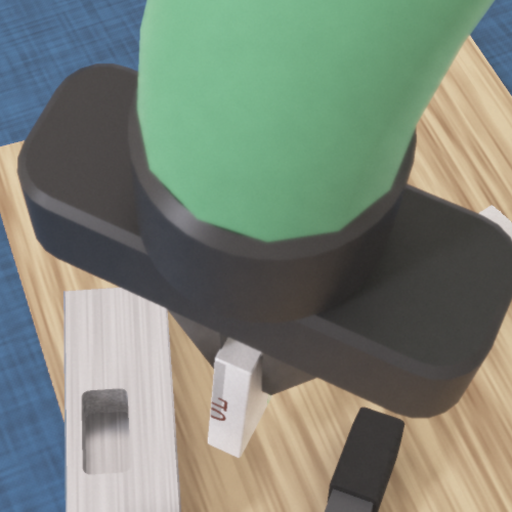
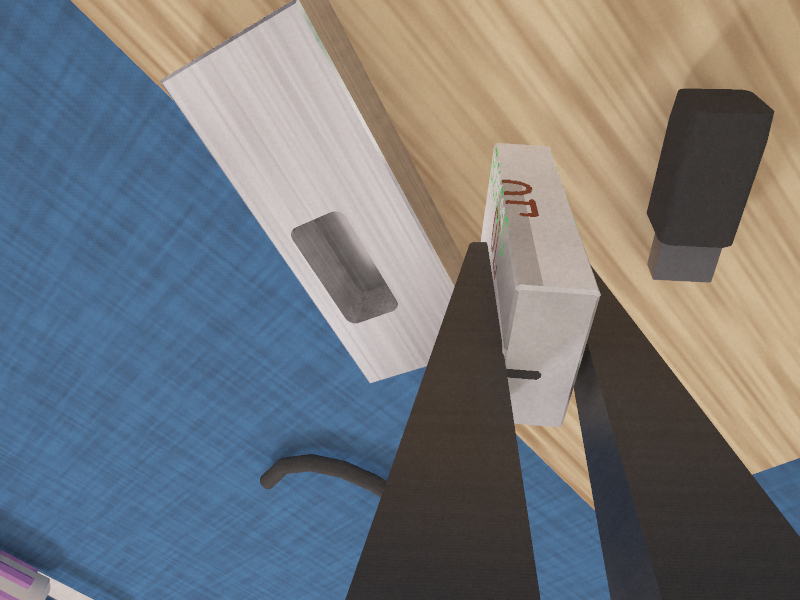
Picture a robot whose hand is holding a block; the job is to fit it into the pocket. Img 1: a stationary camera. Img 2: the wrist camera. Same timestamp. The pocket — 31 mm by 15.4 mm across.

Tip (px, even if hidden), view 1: [241, 417]
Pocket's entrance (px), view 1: [105, 430]
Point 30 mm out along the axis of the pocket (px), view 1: [98, 381]
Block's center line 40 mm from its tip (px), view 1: [249, 354]
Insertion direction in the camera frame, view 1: [0.04, 0.63, 0.78]
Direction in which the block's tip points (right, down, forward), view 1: [-0.02, 0.61, 0.80]
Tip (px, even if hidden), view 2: [512, 202]
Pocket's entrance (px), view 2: [345, 270]
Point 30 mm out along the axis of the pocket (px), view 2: [316, 347]
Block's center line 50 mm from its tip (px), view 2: [538, 349]
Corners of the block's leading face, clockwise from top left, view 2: [496, 144], [547, 147], [527, 255], [481, 252]
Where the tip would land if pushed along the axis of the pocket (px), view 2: [512, 201]
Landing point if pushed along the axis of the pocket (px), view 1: [241, 418]
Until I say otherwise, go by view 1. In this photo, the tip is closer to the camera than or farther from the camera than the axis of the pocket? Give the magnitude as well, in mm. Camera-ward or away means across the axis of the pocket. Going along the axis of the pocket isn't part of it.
Farther, 1.0 mm
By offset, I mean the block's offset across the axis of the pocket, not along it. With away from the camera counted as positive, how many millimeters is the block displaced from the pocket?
1.0 mm
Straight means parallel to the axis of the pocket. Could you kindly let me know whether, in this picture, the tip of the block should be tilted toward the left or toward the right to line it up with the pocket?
The tip should be tilted toward the right.
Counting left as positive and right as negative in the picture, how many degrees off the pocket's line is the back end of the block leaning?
-3°
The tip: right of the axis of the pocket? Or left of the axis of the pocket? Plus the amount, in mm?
Right, 44.2 mm
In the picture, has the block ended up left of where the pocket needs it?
No
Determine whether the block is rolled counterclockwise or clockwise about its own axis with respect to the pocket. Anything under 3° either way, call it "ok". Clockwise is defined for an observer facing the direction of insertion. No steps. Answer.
Clockwise
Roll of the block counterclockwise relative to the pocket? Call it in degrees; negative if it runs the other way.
-30
